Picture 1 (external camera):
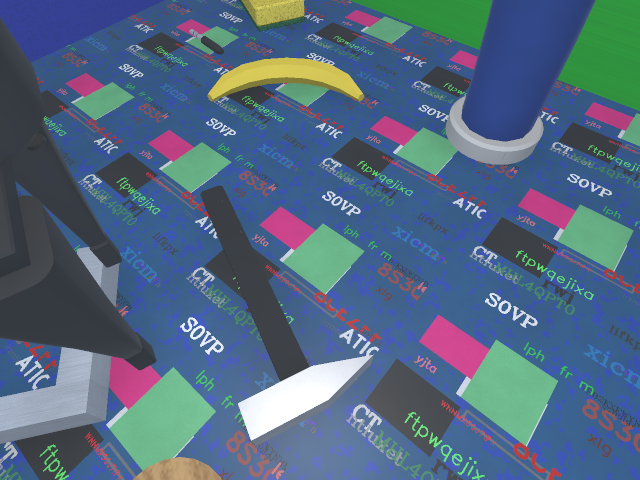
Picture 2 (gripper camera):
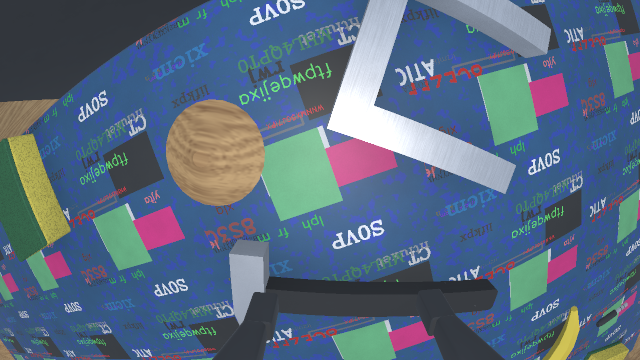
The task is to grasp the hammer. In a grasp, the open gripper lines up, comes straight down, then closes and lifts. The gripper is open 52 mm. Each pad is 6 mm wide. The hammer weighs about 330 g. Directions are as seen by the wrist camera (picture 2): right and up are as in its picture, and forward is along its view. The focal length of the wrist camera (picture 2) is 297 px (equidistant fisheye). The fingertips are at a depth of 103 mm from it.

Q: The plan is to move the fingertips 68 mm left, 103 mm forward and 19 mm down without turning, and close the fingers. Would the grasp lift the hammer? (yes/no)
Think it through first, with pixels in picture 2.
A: Open fingertips: [209, 265] and [277, 269]
Their height above the table: 5 mm
Way in: clear.
The fingers overlap it by 18 mm from their tips.
Width at the pads: 22 mm
Once gripped, the pads press on it head-on.
Weight: about 330 g
Center of mass: [267, 292], 20 mm horizontally from the middle of where it's gripped
The pads can hold that.
Answer: yes
